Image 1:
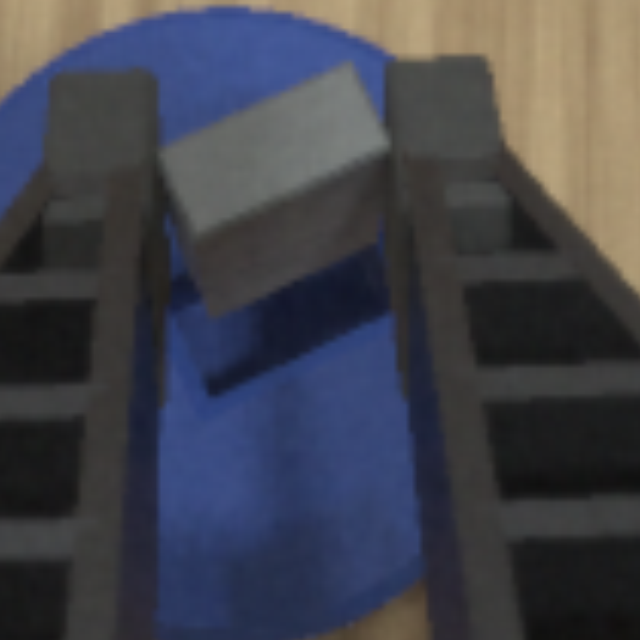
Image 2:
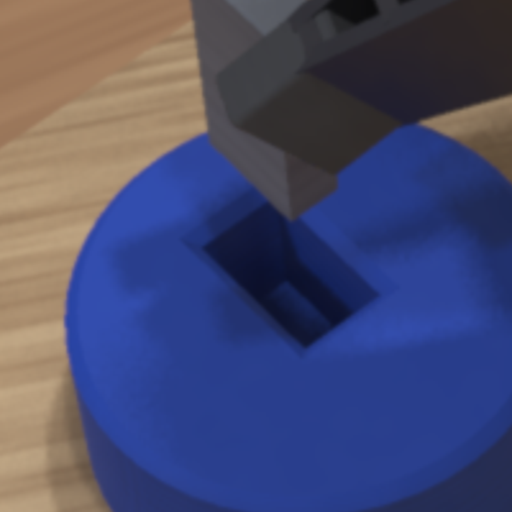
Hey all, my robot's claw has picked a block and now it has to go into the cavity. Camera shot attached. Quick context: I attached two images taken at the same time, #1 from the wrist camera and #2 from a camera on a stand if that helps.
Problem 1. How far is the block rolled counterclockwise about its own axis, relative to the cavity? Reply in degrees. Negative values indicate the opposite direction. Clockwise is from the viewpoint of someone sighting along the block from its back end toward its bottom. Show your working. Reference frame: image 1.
Across its bottom, its midline runs from [199, 280] to [353, 207]
Matched to the cavity, that would run from [199, 280] to [353, 207]
So it's rolled about 0°
Final answer: 0
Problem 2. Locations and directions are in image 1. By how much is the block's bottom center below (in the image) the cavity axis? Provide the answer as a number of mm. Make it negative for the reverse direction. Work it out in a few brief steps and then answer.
Bottom at [277, 244], cavity at [281, 291]
Gap along the axis ≈ 22.4 mm
Pushed straight in, it lands at [278, 286]
Its miss has a component of 5.6 px up in the image
Scale that way ≈ 9.6 px/mm
Offset = 5.6 / 9.6 = 0.6 mm
Final answer: -0.6
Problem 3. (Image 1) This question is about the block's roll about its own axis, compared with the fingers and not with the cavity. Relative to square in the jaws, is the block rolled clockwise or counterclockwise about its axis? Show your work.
Across its bottom, its midline runs from [199, 280] to [353, 207]
Square in the fingers, that would run from [191, 247] to [362, 240]
So it's rolled about 23° counterclockwise
Final answer: counterclockwise
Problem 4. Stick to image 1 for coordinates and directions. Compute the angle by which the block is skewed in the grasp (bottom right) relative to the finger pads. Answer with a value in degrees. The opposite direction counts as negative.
0
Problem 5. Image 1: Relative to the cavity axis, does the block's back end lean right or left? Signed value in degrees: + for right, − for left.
0
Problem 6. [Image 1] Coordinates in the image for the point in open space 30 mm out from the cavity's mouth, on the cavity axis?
[280, 234]
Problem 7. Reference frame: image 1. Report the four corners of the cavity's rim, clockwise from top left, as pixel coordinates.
[157, 280], [350, 189], [406, 303], [209, 397]
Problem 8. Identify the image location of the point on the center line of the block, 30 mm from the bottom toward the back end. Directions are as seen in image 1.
[274, 173]
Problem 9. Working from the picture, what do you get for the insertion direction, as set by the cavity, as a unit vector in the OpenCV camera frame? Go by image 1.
[0.01, 0.37, 0.93]
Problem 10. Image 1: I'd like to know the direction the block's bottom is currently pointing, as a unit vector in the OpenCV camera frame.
[0.01, 0.36, 0.93]
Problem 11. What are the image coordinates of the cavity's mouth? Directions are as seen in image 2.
[289, 263]
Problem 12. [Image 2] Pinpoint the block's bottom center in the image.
[273, 168]
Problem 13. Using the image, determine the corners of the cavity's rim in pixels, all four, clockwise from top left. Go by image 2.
[199, 239], [274, 186], [380, 286], [304, 341]
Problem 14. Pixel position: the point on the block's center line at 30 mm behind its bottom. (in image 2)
[257, 26]
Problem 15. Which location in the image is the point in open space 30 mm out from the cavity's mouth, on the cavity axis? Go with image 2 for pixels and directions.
[273, 130]
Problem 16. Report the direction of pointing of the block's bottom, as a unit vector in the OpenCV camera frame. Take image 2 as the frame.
[-0.01, 0.59, 0.81]
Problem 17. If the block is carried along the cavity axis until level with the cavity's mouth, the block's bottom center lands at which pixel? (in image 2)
[285, 265]
